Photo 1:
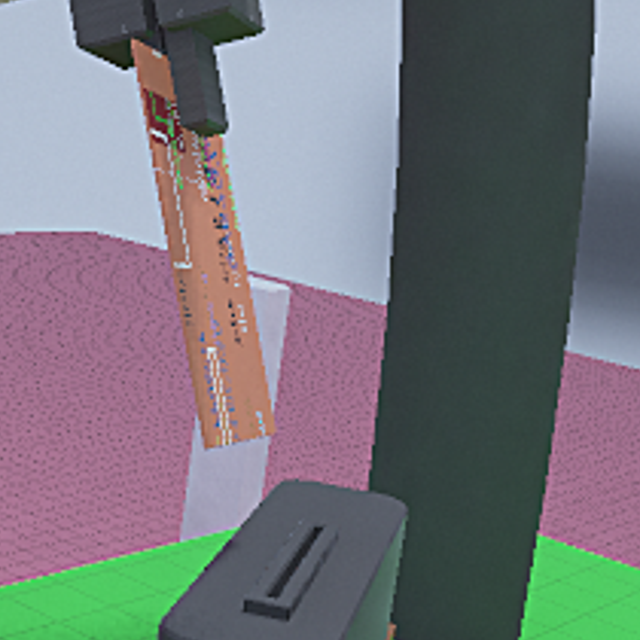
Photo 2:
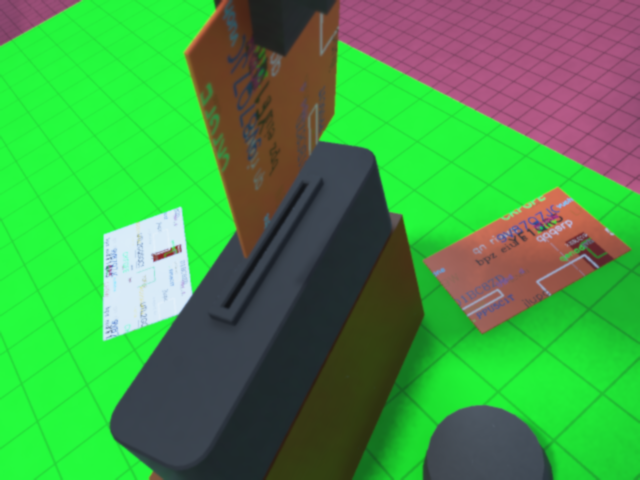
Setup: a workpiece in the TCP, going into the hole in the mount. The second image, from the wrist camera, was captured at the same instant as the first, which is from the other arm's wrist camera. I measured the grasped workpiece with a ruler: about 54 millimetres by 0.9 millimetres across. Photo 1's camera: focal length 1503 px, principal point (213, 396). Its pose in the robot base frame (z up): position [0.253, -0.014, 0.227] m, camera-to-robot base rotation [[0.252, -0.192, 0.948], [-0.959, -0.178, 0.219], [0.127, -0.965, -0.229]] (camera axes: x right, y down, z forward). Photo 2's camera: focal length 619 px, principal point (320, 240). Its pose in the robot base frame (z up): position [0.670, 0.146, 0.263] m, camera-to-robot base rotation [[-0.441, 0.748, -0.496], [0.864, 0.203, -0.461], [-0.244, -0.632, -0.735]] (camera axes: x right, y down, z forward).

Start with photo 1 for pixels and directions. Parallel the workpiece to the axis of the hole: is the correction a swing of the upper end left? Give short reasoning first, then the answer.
Leading end at (243, 441)
50 mm back along its center line: (203, 220)
If it were straight, that would be at (273, 217)
The difference has a component of 72.0 px left
At about 4.57 px/mm, that's 72.0 / 4.57 = 15.8 mm
Its upper end leans asin(15.8 / 50) = 18° that way, so its leading end points right
Final answer: No
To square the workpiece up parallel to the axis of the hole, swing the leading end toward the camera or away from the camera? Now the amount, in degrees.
Away, 14°
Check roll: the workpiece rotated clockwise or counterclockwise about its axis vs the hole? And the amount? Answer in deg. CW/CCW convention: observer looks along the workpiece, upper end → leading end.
Clockwise, 3°
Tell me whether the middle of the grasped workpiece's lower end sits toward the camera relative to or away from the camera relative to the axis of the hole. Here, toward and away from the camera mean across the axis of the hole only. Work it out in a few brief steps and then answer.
Photo 1: leading end at (243, 441), hole at (297, 557)
Photo 2: leading end at (291, 182), hole at (268, 240)
Let g be the gap along the axis, d the offset away from photo 1's camera, and s the offset to the right in photo 1
s ≈ -15.8 mm
In photo 1 it looks 23.6 mm out along the axis: 0.95 g + 0.32 d + 0.01 s = 23.6
In photo 2 it looks 12.3 mm out along the axis: 0.7 g - 0.55 d + 0.45 s = 12.3
Solving: g = 25.8 mm, d = -2.4 mm
Final answer: Toward
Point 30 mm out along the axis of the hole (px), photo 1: (316, 430)
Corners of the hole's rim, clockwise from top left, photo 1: (315, 523), (324, 525), (276, 597), (266, 595)
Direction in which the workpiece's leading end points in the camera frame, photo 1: [0.18, 0.98, -0.02]
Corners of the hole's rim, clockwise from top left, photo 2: (302, 181), (308, 182), (228, 307), (222, 305)
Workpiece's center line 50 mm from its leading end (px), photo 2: (283, 74)
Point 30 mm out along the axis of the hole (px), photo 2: (237, 176)
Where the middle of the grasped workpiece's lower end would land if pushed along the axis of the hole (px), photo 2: (314, 238)
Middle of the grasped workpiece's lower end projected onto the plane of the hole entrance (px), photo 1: (228, 550)
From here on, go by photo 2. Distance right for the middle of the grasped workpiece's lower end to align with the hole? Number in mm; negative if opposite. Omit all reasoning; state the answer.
-14.1
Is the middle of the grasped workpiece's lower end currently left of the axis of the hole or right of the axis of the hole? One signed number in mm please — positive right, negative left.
14.1
